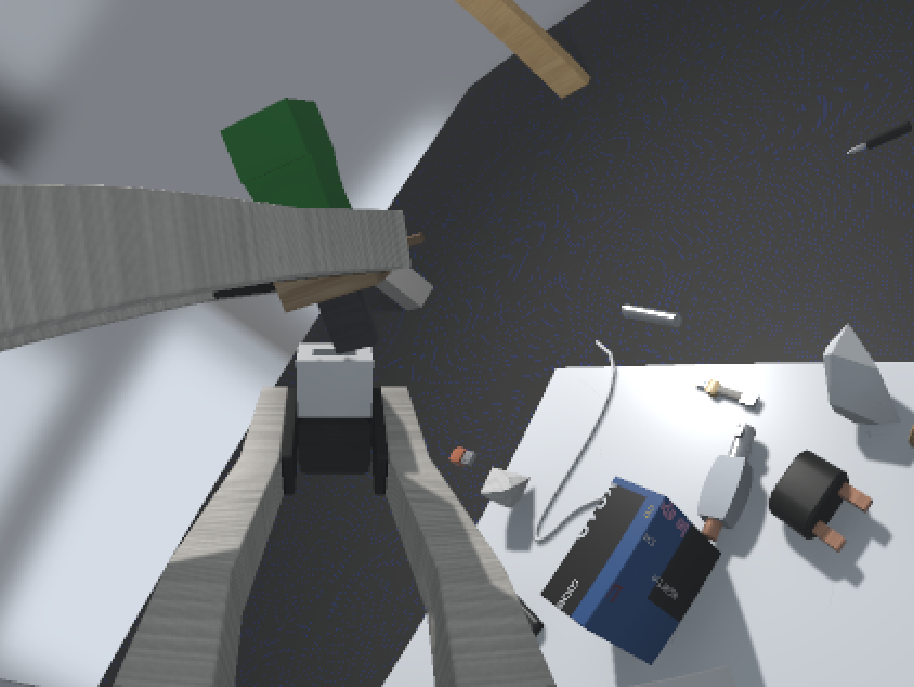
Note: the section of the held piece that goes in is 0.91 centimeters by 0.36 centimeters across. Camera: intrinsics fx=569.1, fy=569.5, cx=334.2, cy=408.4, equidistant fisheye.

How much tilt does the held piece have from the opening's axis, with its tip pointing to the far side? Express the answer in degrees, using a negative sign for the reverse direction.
-6

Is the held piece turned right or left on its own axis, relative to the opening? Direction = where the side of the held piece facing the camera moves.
Left

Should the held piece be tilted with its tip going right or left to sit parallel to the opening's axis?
Left

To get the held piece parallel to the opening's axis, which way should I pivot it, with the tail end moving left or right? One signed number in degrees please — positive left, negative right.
-21

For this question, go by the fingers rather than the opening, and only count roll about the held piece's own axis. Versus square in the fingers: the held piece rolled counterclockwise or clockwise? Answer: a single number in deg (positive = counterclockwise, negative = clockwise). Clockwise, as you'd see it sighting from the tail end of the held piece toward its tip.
29

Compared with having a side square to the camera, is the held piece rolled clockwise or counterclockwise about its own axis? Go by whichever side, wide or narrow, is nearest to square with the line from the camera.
Clockwise

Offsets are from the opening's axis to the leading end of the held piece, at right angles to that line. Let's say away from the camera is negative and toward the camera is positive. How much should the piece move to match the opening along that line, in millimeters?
-4 mm

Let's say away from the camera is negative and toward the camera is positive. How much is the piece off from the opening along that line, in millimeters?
+4 mm

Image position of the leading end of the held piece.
(359, 347)

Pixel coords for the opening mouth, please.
(334, 351)

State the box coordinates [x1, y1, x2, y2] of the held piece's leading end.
[337, 339, 380, 354]

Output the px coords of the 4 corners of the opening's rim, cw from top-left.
(312, 348), (356, 348), (356, 355), (312, 355)

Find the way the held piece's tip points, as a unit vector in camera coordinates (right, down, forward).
[0.35, 0.88, 0.32]

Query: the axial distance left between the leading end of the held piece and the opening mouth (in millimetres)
3

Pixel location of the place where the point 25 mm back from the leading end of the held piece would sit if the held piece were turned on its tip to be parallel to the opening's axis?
(360, 225)

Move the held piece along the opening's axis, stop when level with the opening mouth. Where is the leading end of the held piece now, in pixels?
(358, 359)
